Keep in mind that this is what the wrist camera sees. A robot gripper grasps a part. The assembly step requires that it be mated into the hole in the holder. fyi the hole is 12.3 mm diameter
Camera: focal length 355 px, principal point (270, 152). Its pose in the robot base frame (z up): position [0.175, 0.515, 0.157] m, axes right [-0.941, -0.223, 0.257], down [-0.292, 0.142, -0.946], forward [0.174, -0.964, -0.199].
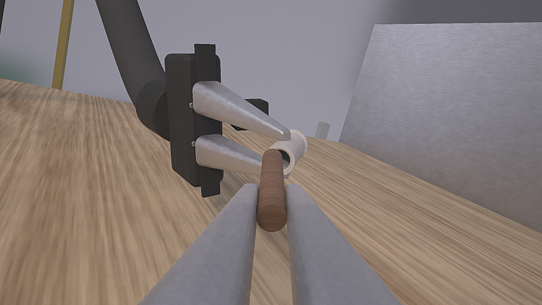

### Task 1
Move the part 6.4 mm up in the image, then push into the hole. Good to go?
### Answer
No. That move goes the wrong way. Tilt the part's rear end 14° left, pivoting on its tip. Shift the part 6.4 mm down in the image. Then guide it straight in.

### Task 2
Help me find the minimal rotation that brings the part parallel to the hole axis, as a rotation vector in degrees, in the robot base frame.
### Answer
[-3, -2, -14]

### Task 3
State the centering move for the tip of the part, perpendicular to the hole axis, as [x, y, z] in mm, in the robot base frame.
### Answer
[-1.2, -0.7, -6.2]

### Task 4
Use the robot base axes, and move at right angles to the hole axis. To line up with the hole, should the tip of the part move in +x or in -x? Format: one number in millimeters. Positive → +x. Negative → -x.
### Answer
-1.2

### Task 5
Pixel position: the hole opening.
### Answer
(279, 160)

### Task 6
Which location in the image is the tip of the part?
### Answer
(272, 158)

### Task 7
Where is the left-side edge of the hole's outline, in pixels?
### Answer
(269, 159)

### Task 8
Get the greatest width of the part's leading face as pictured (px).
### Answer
20 px

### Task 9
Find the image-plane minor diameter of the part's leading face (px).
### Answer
19 px

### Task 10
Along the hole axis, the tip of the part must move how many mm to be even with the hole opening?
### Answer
17.6 mm

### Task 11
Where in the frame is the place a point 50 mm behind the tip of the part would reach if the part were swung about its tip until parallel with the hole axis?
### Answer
(241, 191)

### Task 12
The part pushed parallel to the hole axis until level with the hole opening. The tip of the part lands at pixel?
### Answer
(279, 149)

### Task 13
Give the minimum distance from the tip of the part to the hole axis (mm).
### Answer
6.4 mm
